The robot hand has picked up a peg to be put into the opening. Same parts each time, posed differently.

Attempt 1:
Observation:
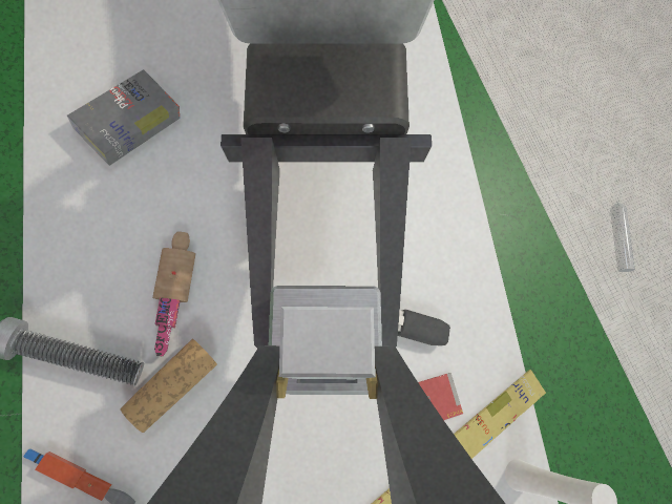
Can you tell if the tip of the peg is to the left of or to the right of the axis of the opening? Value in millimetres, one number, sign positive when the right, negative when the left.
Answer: 0

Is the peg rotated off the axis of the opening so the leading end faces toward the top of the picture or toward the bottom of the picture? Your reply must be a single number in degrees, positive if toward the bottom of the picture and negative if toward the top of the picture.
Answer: 0

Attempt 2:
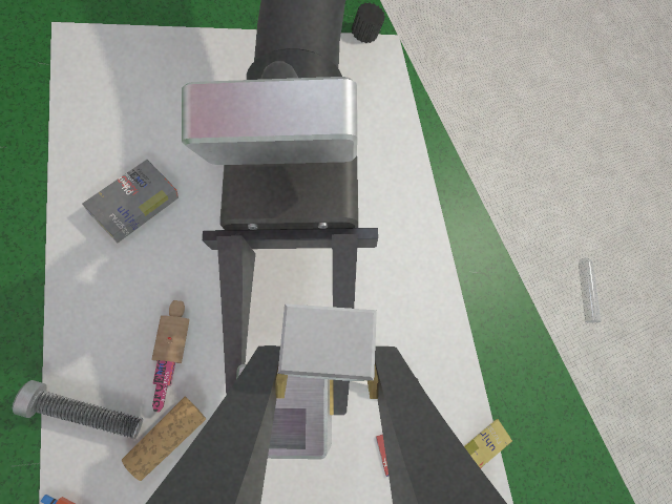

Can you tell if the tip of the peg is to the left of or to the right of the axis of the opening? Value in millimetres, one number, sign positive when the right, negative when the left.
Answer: 22

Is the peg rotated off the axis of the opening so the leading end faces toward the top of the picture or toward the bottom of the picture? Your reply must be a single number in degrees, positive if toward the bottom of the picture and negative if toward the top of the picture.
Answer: -3

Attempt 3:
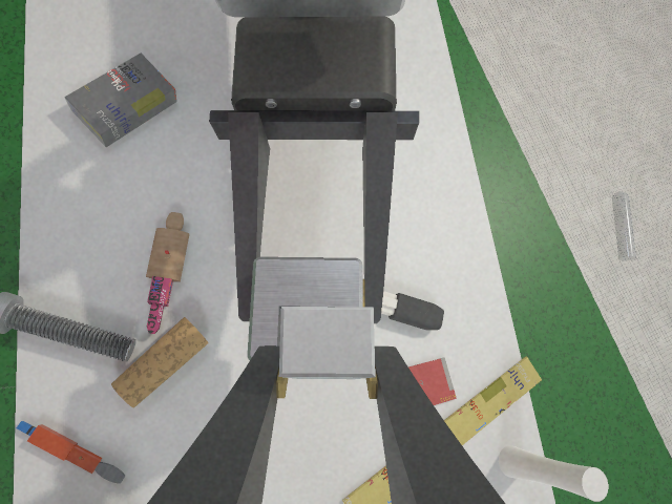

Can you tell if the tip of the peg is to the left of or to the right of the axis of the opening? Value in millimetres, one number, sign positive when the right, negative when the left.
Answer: 7

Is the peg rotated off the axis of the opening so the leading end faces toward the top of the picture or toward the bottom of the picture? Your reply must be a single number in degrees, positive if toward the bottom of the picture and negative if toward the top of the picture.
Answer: 0

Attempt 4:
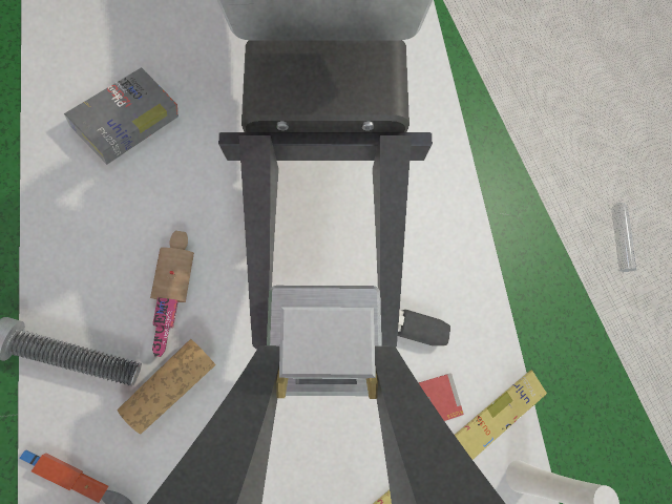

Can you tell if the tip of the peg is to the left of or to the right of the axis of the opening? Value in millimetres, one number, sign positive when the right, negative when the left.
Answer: 0

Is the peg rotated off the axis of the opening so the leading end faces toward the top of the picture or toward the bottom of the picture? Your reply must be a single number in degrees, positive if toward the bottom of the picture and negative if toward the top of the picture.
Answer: 0

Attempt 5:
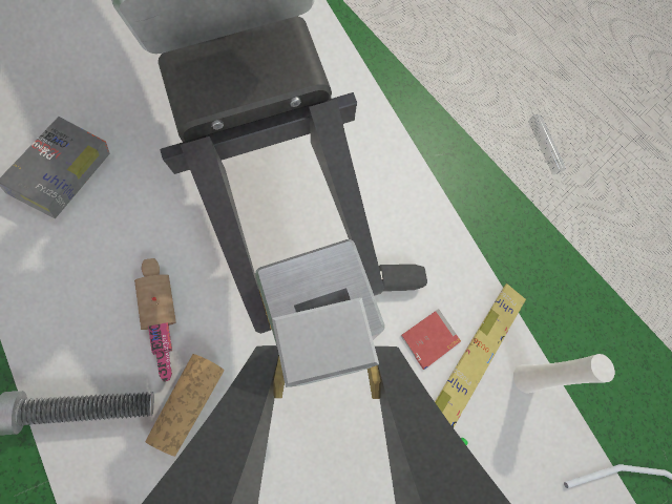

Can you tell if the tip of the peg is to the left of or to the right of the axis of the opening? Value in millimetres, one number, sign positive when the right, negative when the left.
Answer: 0

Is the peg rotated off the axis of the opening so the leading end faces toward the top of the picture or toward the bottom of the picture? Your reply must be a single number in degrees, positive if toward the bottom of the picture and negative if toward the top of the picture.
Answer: 0

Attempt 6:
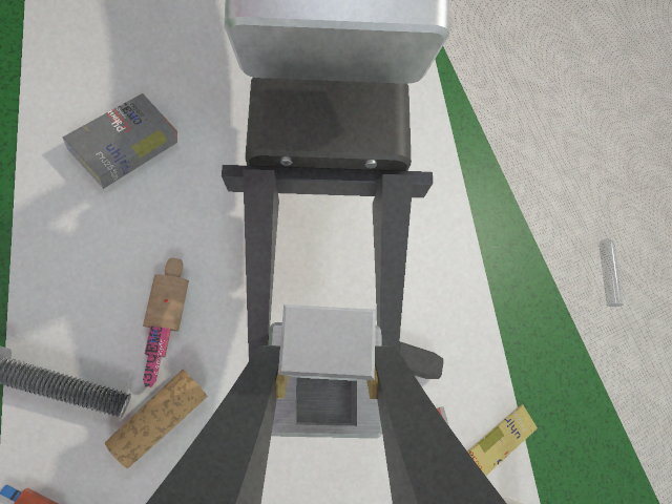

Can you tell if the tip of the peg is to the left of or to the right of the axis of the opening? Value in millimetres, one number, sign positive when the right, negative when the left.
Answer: 0

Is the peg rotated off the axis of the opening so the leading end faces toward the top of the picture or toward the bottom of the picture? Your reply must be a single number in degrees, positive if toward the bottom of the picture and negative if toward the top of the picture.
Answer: -2

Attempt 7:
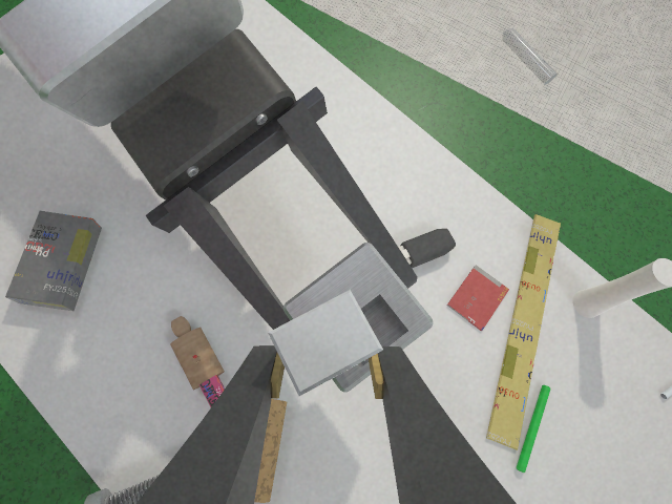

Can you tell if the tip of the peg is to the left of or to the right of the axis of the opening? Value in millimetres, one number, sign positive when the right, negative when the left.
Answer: -14

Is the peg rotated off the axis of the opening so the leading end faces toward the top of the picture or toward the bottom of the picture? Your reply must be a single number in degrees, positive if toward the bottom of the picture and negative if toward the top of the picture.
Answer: 4
